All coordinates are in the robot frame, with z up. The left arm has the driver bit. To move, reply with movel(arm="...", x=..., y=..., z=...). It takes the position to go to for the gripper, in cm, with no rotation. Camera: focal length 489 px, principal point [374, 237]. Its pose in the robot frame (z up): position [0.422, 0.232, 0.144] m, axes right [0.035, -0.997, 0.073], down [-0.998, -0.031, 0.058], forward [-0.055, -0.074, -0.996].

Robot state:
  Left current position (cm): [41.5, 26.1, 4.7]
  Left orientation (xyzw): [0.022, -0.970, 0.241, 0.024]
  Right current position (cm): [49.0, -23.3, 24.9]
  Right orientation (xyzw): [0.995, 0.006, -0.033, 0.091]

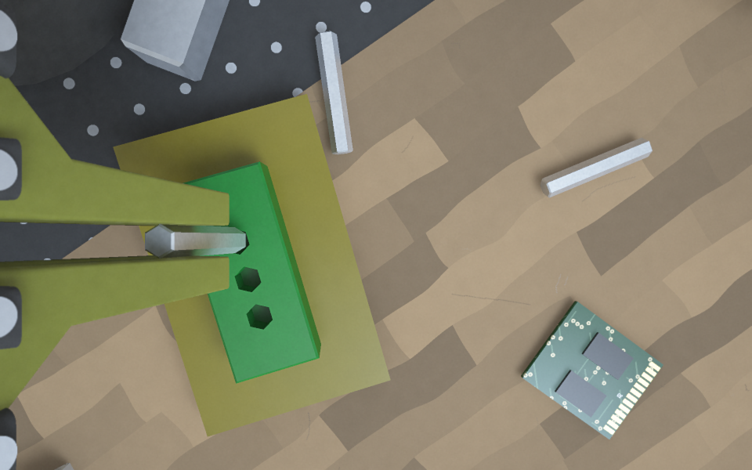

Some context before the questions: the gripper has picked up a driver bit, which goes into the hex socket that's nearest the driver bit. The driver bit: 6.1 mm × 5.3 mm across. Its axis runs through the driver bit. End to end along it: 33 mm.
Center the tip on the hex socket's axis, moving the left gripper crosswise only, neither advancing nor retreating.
movel(arm="left", x=41.5, y=26.1, z=4.7)
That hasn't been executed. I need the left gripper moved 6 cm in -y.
movel(arm="left", x=41.5, y=20.1, z=4.7)
